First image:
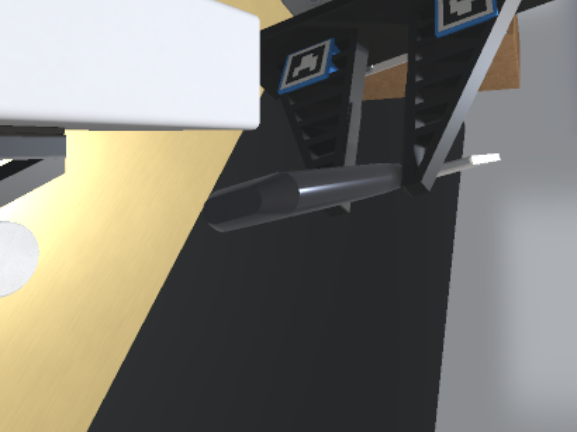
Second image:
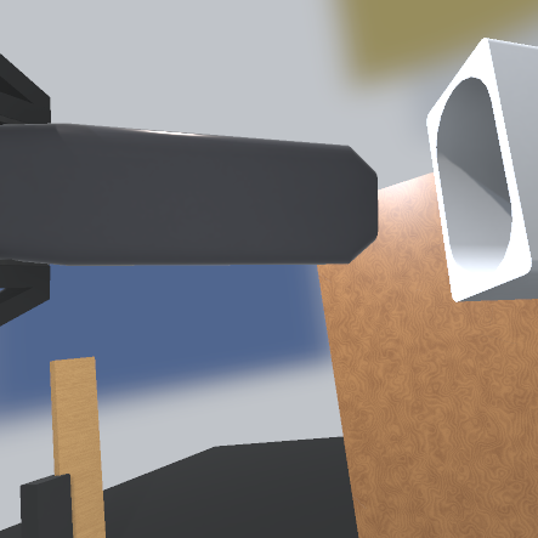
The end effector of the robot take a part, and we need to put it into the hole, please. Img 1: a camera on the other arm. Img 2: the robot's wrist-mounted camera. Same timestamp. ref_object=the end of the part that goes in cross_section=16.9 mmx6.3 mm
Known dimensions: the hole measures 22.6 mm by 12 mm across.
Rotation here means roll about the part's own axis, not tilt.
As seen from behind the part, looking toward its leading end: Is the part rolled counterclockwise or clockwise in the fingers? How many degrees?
0°
